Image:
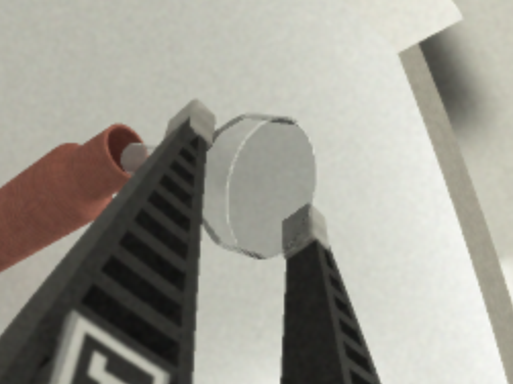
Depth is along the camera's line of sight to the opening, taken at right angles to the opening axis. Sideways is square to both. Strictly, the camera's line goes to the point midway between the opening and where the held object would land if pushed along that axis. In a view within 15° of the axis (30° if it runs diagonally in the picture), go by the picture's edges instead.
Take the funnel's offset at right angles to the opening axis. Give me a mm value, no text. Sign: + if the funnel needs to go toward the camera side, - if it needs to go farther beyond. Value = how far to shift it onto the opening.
-9.6
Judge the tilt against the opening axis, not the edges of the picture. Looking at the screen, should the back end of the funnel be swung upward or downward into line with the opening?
upward
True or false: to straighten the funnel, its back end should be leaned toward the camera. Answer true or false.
false
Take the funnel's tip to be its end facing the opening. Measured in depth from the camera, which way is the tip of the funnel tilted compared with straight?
Away from the camera
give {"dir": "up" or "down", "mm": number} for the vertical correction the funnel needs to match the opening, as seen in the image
{"dir": "up", "mm": 3.4}
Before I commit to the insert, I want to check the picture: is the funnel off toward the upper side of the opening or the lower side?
It's off toward the lower side in the picture.
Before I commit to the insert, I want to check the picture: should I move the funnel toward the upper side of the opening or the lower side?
Move it toward the upper side in the picture.
